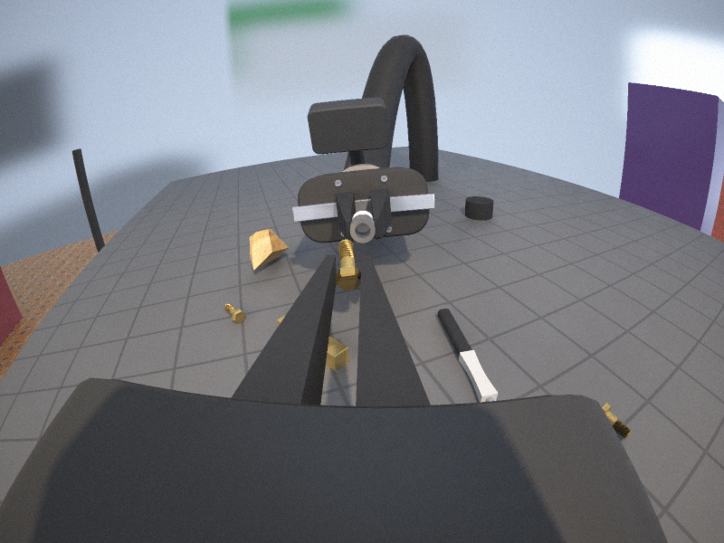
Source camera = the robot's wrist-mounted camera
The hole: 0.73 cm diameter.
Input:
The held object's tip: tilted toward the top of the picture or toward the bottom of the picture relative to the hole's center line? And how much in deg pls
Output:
up, 28°

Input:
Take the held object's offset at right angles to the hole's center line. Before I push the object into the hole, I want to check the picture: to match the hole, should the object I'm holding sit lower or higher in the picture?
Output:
higher

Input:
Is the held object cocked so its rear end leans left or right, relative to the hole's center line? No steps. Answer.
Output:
right

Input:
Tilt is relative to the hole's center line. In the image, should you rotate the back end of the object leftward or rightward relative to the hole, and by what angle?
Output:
Leftward, 6°
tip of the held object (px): (345, 244)
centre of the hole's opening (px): (362, 230)
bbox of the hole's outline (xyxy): [354, 223, 370, 238]
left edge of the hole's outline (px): (354, 230)
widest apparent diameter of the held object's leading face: 14 px
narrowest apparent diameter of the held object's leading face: 10 px
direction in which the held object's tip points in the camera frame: [-0.09, -0.73, 0.68]

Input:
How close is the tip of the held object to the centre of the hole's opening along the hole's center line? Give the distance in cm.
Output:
Hard to tell when looking along the axis: probably 1.50 to 3.20 cm. A look from the side would help.
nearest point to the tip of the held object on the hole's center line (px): (362, 239)
